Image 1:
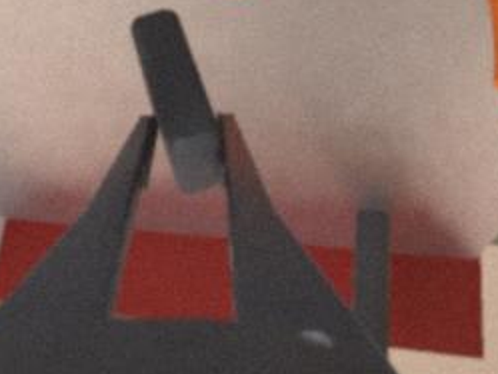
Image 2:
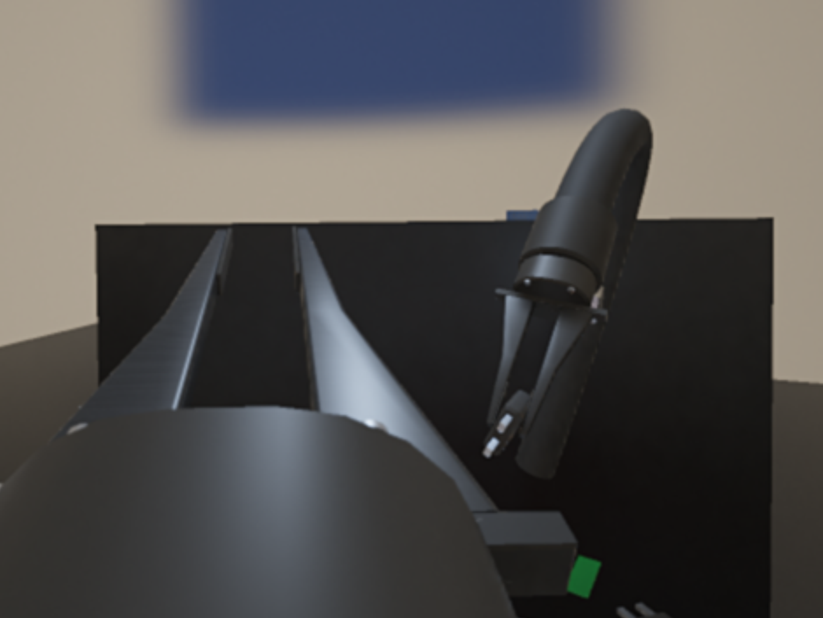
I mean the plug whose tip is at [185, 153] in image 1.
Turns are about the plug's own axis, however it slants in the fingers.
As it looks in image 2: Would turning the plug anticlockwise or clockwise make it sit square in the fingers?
Anticlockwise
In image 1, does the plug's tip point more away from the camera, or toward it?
Away
